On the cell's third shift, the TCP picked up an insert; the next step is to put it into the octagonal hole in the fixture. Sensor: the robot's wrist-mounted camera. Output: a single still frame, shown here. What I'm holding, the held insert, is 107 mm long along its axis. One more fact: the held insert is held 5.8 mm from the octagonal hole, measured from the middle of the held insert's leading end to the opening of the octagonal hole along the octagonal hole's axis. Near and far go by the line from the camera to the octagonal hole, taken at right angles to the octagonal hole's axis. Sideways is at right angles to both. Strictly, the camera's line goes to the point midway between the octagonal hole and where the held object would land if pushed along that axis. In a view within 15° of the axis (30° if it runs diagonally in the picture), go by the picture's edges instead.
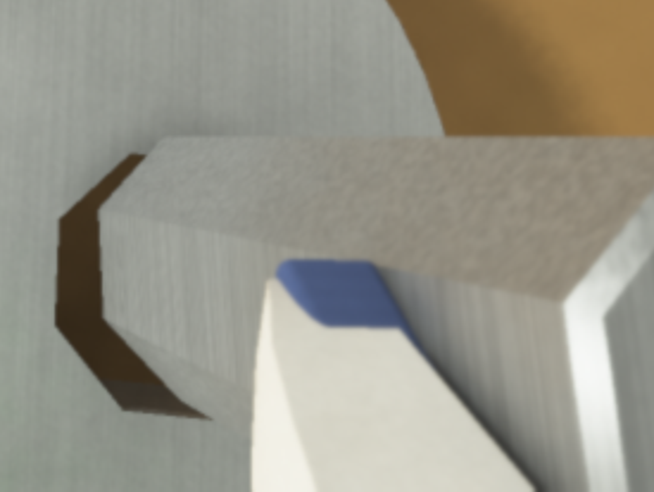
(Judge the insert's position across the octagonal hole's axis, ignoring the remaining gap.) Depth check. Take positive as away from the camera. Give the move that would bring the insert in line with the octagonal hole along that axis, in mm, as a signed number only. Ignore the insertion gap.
-2.3
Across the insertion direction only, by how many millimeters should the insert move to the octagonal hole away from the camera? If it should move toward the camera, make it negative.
-2.3 mm
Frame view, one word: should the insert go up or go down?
down
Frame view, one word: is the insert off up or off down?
up
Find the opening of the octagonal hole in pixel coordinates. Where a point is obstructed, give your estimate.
[176, 284]
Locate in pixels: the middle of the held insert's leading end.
[219, 265]
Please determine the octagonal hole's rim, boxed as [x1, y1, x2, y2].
[55, 154, 296, 419]
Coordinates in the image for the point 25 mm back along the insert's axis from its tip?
[294, 285]
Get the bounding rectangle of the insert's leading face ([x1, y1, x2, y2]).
[107, 147, 333, 388]
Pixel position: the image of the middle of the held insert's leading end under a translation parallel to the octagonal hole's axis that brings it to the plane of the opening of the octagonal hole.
[205, 259]
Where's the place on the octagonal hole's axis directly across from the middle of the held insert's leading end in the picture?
[189, 291]
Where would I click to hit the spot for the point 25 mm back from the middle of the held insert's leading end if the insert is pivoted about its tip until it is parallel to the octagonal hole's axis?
[293, 295]
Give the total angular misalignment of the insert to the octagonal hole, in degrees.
2
